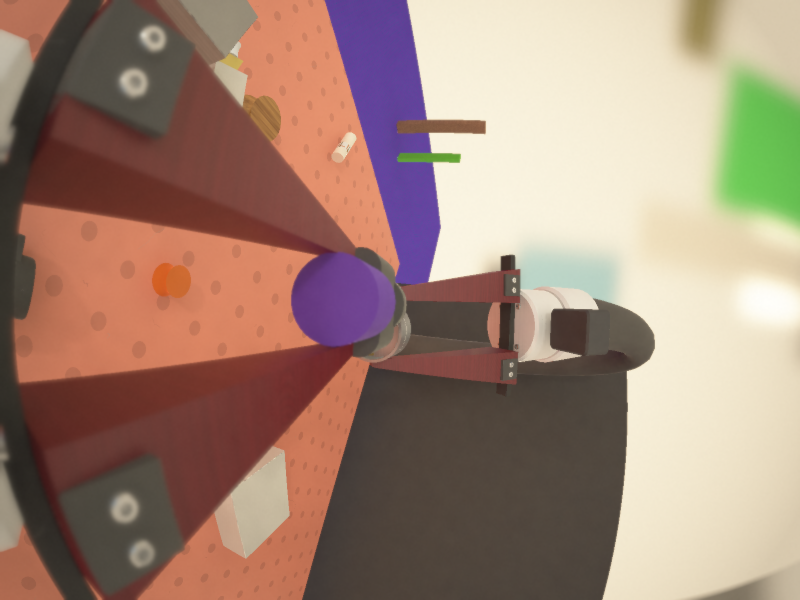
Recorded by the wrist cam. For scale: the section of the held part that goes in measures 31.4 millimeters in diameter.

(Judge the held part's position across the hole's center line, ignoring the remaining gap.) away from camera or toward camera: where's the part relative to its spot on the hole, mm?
toward camera, 13.0 mm
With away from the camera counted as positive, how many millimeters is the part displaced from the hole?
-13.0 mm
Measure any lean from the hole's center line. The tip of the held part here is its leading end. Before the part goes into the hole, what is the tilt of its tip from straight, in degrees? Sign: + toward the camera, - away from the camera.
-7.4°
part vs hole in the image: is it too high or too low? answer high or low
high
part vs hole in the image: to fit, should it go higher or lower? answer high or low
low
